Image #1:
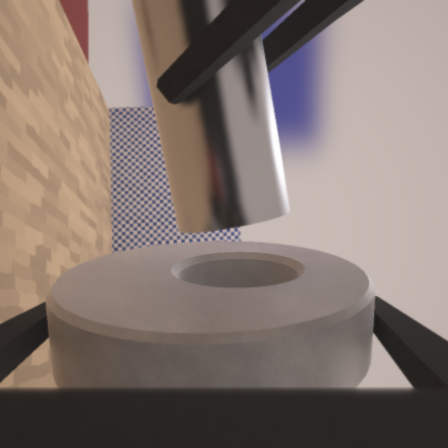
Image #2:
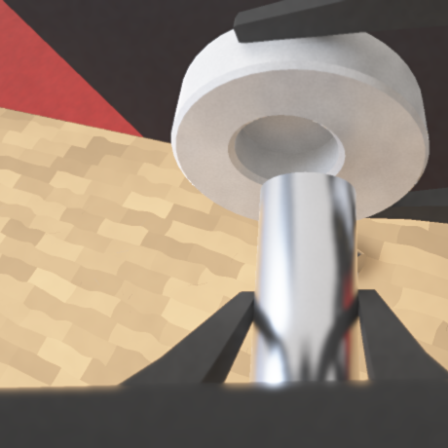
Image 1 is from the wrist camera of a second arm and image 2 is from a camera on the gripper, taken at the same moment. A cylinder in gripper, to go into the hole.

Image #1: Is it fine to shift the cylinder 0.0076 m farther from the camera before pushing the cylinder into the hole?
No. Swing the cylinder's tail end 10 degrees right and 2 degrees closer to the camera, pivoting on its tip. Then make that move, and push it straight in.
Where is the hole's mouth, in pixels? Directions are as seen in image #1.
[238, 267]
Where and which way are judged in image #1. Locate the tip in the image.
[234, 220]
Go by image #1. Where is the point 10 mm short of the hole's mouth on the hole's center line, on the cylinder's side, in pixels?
[238, 234]
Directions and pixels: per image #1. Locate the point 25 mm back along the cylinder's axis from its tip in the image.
[217, 130]
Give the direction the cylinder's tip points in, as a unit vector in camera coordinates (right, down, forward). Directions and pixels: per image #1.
[0.17, 0.97, 0.14]
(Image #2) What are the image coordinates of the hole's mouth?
[287, 156]
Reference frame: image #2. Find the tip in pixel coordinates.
[308, 193]
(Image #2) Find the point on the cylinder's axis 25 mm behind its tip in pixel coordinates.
[307, 266]
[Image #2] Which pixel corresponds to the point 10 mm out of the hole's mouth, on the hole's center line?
[286, 180]
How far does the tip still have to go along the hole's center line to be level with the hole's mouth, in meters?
0.0156 m
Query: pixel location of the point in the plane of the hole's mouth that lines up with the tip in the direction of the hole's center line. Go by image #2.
[309, 156]
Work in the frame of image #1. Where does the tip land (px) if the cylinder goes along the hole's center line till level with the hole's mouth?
[234, 274]
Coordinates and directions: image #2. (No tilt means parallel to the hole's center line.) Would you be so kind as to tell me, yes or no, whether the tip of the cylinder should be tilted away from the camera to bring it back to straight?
Yes
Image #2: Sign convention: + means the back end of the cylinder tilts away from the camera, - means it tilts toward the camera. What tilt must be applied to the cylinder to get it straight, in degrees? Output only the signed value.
-10
